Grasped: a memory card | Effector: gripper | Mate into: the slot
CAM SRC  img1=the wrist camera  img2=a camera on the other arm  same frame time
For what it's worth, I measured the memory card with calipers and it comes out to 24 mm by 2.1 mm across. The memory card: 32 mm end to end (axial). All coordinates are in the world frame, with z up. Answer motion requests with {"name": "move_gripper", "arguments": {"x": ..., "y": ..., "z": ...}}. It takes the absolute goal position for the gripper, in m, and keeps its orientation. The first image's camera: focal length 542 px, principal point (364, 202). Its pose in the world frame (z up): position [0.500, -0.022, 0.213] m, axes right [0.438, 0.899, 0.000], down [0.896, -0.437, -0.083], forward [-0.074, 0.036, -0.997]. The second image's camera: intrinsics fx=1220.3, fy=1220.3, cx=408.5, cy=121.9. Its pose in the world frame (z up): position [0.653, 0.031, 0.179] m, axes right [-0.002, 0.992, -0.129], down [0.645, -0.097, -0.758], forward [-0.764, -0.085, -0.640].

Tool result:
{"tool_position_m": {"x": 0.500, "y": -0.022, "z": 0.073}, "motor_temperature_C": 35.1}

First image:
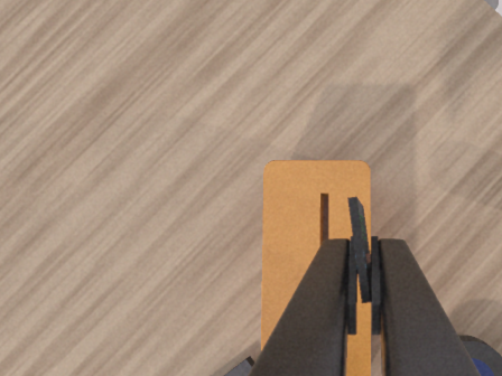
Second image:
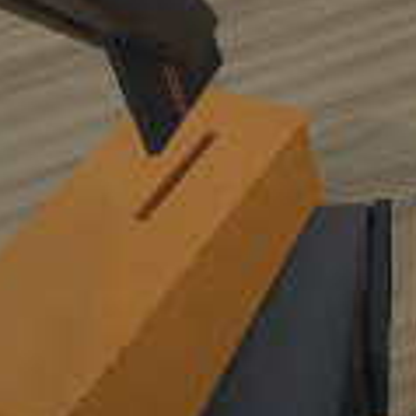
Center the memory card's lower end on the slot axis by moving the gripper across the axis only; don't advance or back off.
{"name": "move_gripper", "arguments": {"x": 0.489, "y": -0.031, "z": 0.073}}

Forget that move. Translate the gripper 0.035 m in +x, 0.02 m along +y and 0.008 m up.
{"name": "move_gripper", "arguments": {"x": 0.535, "y": -0.002, "z": 0.081}}
